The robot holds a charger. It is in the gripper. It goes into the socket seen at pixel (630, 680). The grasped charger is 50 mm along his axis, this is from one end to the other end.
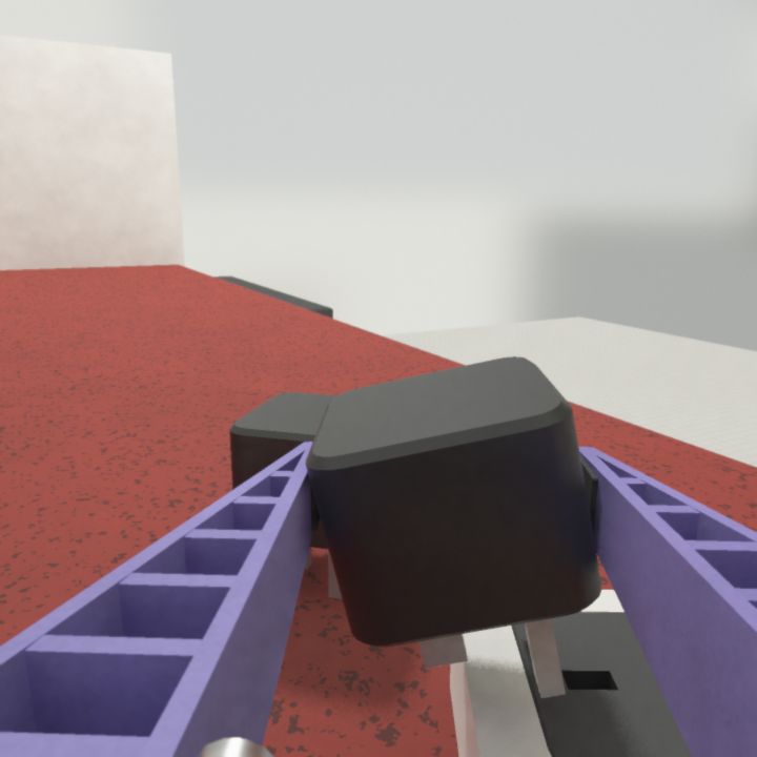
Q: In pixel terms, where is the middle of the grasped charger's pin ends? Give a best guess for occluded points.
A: [485, 652]
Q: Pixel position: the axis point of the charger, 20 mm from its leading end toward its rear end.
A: [465, 557]
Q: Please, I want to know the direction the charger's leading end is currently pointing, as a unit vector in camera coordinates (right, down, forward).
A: [0.22, 0.95, 0.23]
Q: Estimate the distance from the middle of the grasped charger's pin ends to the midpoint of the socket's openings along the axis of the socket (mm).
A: 4.0
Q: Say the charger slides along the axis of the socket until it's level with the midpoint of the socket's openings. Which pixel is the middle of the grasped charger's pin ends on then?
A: [484, 671]
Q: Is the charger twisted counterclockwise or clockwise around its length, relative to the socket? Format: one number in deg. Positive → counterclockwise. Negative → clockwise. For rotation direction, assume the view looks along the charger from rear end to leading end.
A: -1.4
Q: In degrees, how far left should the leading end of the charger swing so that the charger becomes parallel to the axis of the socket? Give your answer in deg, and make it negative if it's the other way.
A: +12.8
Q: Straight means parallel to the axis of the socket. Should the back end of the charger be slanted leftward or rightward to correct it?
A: It should be slanted rightward.
